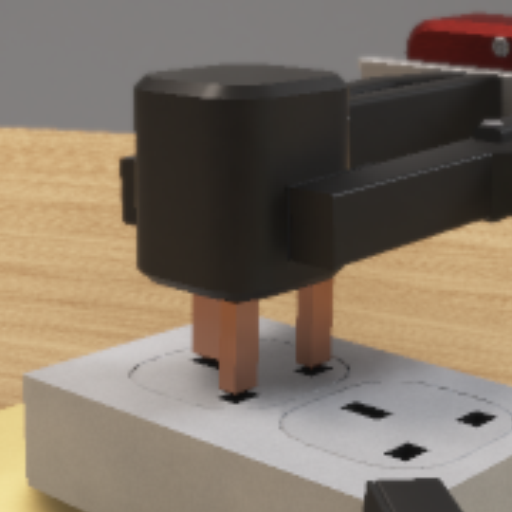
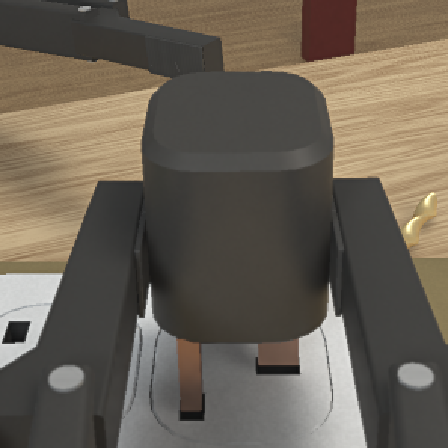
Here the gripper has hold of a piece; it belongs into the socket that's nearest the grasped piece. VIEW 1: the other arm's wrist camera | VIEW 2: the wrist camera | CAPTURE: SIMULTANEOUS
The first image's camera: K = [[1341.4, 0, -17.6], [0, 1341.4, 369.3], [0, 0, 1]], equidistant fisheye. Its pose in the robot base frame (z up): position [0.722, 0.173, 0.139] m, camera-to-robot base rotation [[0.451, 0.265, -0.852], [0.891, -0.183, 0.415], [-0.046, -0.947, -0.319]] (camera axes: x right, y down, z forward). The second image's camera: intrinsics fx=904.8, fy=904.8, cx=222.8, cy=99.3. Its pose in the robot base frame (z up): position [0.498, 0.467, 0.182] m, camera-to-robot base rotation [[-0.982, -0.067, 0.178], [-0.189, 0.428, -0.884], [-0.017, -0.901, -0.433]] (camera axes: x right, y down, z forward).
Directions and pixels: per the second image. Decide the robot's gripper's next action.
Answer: It's lined up and straight, so push it straight in.
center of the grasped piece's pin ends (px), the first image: (240, 364)
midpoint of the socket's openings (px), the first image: (240, 371)
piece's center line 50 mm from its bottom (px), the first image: (242, 110)
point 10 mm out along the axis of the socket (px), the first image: (241, 322)
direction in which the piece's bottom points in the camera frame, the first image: [0.04, 0.95, 0.32]
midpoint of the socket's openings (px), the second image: (241, 366)
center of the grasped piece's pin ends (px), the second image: (240, 360)
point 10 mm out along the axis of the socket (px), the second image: (240, 327)
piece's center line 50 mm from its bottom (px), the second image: (237, 143)
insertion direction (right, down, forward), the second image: [0.02, 0.90, 0.43]
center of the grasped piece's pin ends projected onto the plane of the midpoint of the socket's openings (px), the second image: (240, 365)
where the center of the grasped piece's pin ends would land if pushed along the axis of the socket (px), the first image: (240, 371)
